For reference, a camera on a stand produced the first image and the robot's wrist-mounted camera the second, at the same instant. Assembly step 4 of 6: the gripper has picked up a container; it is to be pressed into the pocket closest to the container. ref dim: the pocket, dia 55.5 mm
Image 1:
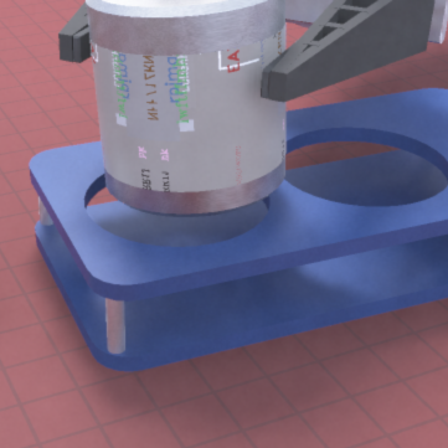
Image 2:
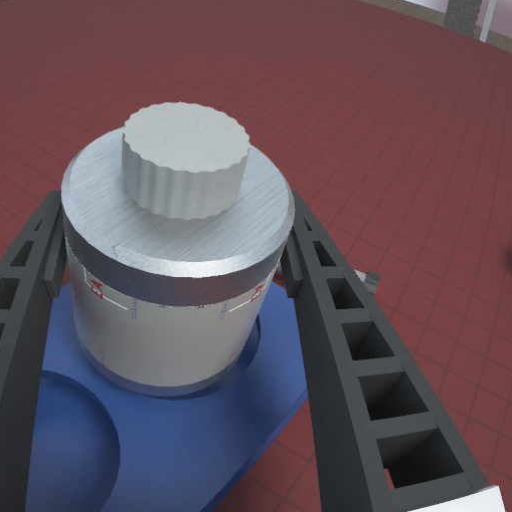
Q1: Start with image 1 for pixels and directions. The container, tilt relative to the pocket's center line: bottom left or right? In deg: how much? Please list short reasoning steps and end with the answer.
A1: Bottom at [195, 180]
50 mm back along its center line: [185, 8]
If it were straight, that would be at [199, 11]
The difference has a component of 13.6 px left
At about 3.76 px/mm, that's 13.6 / 3.76 = 3.6 mm
Its back end leans asin(3.6 / 50) = 4° that way, so its bottom points right
=> 4 deg right
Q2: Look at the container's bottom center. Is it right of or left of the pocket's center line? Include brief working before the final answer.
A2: Bottom at [195, 180], pocket at [176, 198]
Gap along the axis ≈ 5.4 mm
Pushed straight in, it lands at [194, 196]
Its miss has a component of 18.0 px right
Scale that way ≈ 3.35 px/mm
Offset = 18.0 / 3.35 = 5.4 mm
=> Right
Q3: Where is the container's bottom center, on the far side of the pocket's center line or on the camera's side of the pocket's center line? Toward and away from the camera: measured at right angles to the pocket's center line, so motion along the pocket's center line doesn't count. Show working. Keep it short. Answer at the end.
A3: Image 1: bottom at [195, 180], pocket at [176, 198]
Image 2: bottom at [161, 321], pocket at [175, 323]
Let g be the gap along the axis, d the offset away from image 1's camera, and s the offset to the right in image 1
s ≈ 5.4 mm
In image 1 it looks 5.2 mm out along the axis: 0.88 g + 0.48 d - 0.01 s = 5.2
In image 2 it looks 0.5 mm out along the axis: 0.58 g - 0.74 d - 0.36 s = 0.5
Solving: g = 5.4 mm, d = 1.0 mm
=> Far side
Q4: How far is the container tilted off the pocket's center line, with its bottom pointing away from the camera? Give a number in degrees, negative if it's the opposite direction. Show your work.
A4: If it were straight, the container would be seen about 62° from end-on
It's seen about 66° from end-on
Its back end leans 66 - 62 = 4° away from the camera, so its bottom points towards the camera
=> -4
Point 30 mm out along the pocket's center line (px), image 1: [177, 103]
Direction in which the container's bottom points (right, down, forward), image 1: [0.08, 0.85, 0.51]
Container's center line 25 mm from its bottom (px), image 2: [168, 270]
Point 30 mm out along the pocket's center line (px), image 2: [176, 261]
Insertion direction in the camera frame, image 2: [0.00, 0.76, 0.65]
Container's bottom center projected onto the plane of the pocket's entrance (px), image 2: [161, 331]
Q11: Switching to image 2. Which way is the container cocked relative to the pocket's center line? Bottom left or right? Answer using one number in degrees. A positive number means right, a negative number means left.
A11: -5
